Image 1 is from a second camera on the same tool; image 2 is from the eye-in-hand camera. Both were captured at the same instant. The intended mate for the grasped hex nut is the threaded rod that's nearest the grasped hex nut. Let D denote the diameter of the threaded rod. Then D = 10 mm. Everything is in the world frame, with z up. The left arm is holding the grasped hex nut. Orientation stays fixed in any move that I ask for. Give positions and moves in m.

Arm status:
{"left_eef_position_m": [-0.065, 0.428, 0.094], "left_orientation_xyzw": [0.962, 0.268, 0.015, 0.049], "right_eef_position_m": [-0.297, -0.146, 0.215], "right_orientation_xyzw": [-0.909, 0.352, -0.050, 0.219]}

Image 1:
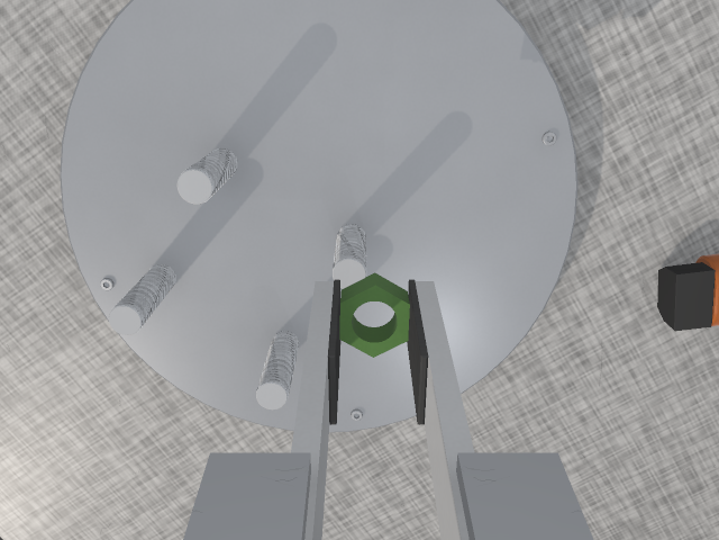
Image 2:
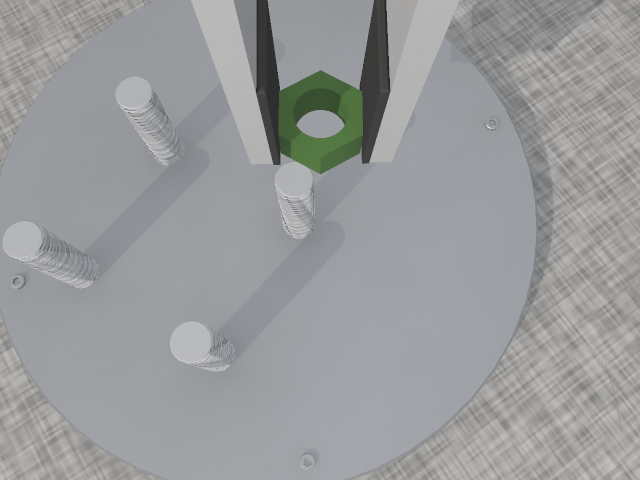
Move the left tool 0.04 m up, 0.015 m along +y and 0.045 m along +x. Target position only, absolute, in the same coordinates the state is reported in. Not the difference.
[-0.020, 0.443, 0.134]
